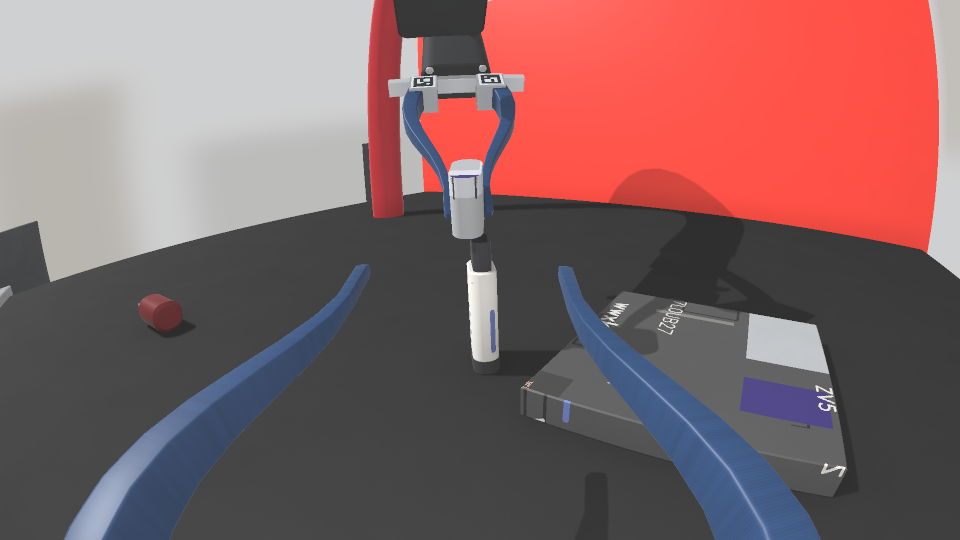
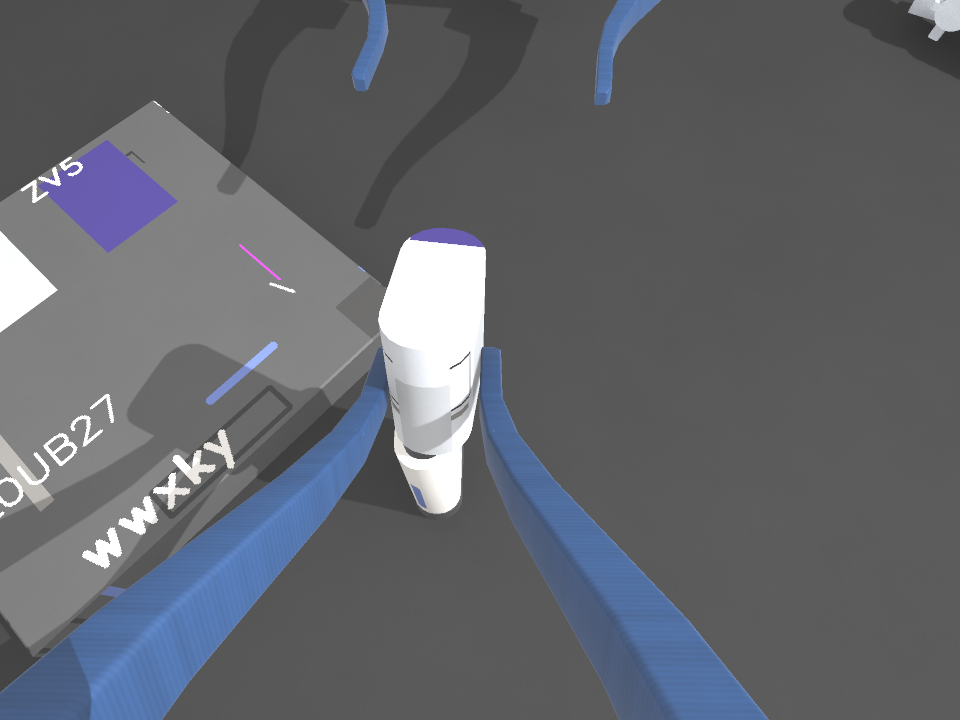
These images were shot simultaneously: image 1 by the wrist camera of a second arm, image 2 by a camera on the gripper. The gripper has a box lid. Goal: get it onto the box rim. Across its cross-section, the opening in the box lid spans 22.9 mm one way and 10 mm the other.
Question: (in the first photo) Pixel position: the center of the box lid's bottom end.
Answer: (468, 226)
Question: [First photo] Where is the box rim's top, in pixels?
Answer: (479, 238)
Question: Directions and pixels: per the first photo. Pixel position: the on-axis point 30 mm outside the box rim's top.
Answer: (477, 171)
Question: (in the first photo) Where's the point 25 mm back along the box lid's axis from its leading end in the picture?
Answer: (466, 174)
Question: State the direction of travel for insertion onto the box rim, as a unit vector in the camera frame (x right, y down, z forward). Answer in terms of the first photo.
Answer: [0.03, 0.95, 0.30]
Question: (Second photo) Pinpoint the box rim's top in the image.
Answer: (419, 387)
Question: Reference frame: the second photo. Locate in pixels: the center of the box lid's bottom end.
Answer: (440, 393)
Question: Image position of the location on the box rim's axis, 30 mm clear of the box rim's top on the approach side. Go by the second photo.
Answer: (401, 310)
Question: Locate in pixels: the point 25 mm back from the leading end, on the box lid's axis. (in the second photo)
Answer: (435, 296)
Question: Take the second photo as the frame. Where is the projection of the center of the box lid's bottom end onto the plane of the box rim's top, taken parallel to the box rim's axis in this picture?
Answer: (442, 403)
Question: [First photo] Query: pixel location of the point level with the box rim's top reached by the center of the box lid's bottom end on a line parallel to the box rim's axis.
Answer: (469, 237)
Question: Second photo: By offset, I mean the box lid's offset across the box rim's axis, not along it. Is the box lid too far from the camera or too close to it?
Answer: Too close to the camera, by 4 mm.
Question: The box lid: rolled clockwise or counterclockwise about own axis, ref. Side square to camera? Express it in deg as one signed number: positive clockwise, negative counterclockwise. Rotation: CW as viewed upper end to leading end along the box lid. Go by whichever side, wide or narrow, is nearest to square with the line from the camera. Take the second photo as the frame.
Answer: +13
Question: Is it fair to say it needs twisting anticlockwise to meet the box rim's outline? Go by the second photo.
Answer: Yes
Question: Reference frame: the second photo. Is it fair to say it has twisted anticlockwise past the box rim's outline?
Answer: No
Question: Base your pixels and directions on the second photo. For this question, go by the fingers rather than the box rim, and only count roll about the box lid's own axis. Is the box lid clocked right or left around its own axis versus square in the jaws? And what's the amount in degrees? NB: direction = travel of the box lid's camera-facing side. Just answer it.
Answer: left, 7°
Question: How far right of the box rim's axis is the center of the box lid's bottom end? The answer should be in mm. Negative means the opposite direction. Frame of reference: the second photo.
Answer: +4
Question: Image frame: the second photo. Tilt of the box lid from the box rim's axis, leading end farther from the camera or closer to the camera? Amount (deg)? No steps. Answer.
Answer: closer, 14°
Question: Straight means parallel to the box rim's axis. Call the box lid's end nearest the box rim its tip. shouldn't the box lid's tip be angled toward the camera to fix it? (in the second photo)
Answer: no
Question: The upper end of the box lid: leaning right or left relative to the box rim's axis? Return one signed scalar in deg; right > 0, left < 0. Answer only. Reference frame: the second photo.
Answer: +4
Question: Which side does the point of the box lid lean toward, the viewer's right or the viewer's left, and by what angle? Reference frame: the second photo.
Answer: The viewer's left, 4°
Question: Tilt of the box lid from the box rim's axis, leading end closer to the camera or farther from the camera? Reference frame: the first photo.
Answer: farther
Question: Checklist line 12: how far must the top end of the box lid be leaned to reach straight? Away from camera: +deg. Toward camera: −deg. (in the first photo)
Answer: 15°
